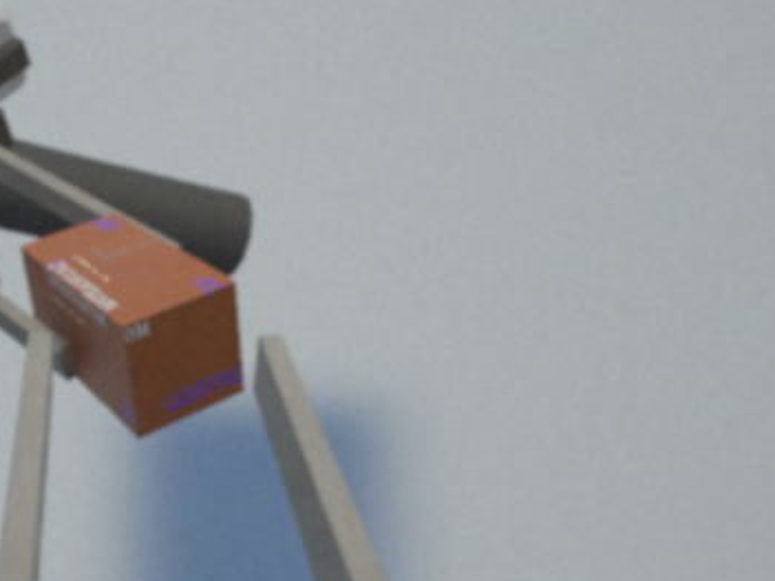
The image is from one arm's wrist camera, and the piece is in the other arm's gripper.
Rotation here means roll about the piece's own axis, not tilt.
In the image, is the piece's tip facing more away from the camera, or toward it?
toward
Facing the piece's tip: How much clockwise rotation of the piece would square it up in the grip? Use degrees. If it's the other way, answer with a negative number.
-16
